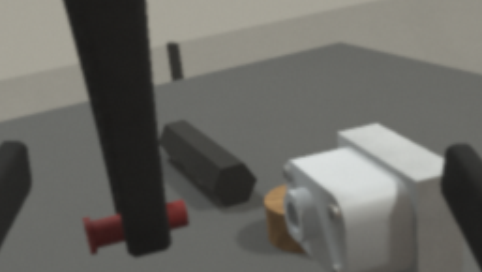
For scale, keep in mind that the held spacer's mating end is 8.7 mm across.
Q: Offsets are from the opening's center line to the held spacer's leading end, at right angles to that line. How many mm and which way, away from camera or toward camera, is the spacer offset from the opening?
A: 5.7 mm toward the camera.

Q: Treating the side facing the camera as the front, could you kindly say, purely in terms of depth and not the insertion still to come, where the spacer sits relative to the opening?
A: In front of it

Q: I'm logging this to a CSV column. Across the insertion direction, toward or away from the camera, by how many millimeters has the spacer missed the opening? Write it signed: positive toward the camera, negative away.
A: 5.7

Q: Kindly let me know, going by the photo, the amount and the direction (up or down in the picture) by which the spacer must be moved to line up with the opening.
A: Down, 9.8 mm
